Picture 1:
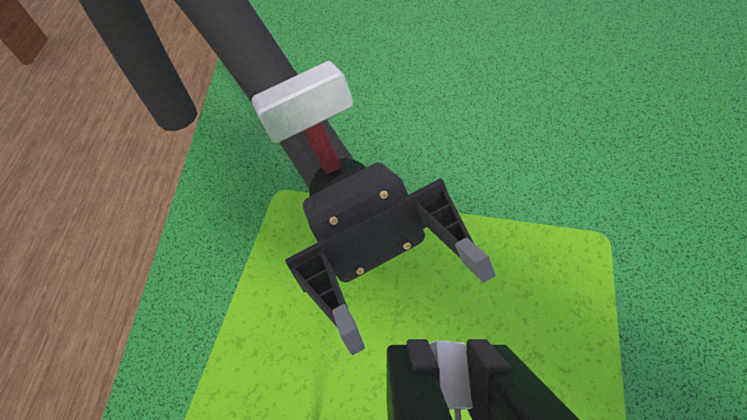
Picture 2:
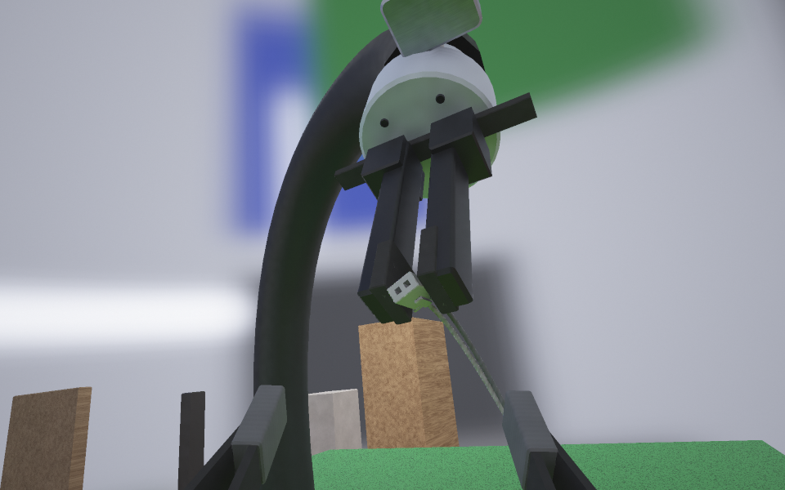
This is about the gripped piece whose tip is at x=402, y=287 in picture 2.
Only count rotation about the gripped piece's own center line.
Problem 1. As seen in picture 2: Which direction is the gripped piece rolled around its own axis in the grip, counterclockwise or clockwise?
counterclockwise
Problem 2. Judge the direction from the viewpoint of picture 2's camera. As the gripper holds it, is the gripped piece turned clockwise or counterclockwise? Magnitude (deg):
23.6° counterclockwise
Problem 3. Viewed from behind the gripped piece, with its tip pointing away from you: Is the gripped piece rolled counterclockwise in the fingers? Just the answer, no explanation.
no
